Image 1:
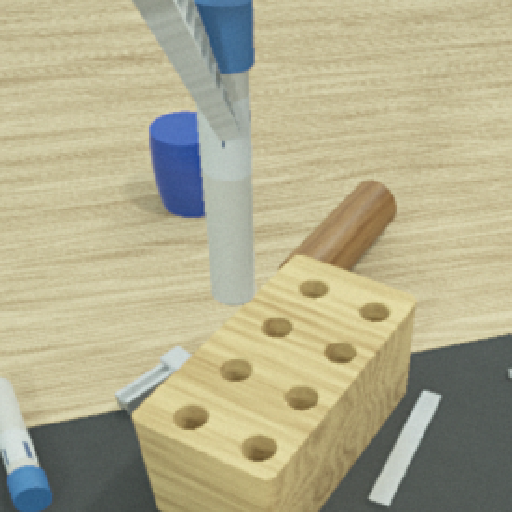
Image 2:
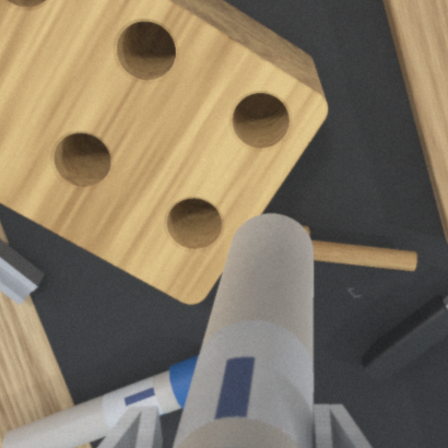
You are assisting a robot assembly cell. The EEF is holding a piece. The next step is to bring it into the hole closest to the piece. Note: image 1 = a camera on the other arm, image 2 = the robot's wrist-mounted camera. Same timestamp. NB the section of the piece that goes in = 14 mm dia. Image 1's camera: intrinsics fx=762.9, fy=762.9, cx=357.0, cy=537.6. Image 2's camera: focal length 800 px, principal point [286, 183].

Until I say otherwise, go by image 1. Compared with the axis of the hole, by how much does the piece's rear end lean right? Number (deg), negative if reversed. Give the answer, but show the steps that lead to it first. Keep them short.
Tip at [233, 294]
50 mm back along its center line: [225, 132]
If it were straight, that would be at [216, 137]
The difference has a component of 8.8 px right
At about 3.75 px/mm, that's 8.8 / 3.75 = 2.3 mm
Its rear end leans asin(2.3 / 50) = 3° that way, so its tip points left
So: +3
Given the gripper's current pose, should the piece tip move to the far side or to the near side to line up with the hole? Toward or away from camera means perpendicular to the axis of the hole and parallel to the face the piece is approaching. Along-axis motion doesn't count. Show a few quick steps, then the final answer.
Image 1: tip at [233, 294], hole at [258, 446]
Image 2: tip at [271, 250], hole at [260, 121]
Let g be the gap along the axis, d the offset away from image 1's camera, and s the offset to the right in image 1
s ≈ -3.4 mm
In image 1 it looks 48.9 mm out along the axis: 0.68 g + 0.74 d + 0.01 s = 48.9
In image 2 it looks 2.2 mm across the axis (right is positive): -0.99 d - 0.11 s = 2.2
Solving: g = 74.0 mm, d = -1.8 mm
So: far side
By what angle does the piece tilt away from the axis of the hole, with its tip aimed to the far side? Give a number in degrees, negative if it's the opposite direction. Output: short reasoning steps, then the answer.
If it were straight, the piece would be seen about 53° from end-on
It's seen about 57° from end-on
Its rear end leans 57 - 53 = 4° to the far side, so its tip points to the near side
So: -4
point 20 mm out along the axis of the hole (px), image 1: [255, 411]
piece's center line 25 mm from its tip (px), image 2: [262, 316]
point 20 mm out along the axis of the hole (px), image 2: [260, 143]
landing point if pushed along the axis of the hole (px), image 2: [269, 133]
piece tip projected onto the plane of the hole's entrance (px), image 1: [250, 450]
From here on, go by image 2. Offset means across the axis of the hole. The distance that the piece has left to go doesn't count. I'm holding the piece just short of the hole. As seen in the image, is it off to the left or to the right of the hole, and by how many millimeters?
To the right, 2.1 mm
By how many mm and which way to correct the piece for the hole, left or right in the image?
2.1 mm left
